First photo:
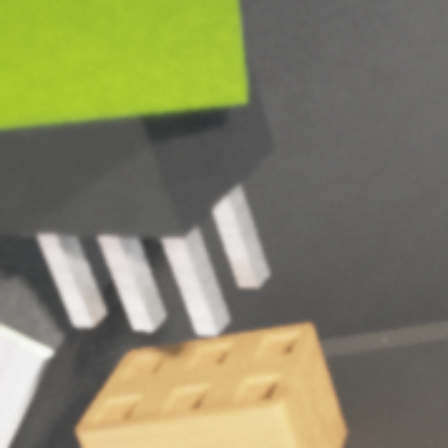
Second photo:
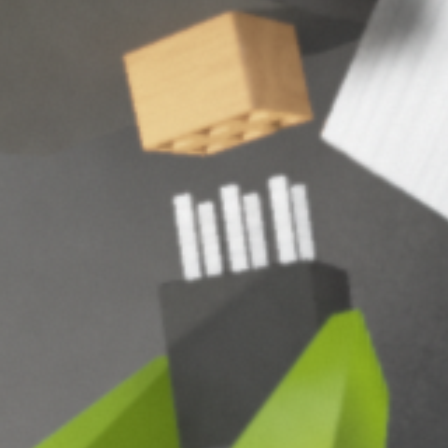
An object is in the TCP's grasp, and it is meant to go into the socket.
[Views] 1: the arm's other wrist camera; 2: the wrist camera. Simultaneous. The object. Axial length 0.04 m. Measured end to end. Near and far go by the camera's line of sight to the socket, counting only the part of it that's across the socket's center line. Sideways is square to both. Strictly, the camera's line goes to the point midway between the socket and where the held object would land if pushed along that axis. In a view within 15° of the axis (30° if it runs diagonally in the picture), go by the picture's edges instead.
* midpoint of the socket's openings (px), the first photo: [198, 375]
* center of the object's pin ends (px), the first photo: [172, 299]
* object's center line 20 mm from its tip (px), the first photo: [111, 135]
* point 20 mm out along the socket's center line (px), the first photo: [140, 214]
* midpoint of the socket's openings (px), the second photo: [228, 133]
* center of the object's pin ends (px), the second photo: [243, 192]
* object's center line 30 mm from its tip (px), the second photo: [269, 380]
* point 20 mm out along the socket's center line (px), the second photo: [254, 258]
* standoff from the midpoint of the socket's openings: 9.4 mm
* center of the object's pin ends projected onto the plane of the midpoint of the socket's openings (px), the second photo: [230, 133]
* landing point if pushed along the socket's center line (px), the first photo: [199, 373]
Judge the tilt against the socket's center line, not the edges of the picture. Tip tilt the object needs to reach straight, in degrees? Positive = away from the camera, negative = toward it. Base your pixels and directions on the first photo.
-4°
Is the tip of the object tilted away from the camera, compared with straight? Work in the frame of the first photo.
Yes
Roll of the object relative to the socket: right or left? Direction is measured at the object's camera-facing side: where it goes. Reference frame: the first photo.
left
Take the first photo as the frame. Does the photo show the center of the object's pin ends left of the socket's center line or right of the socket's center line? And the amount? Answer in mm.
right, 0.1 mm
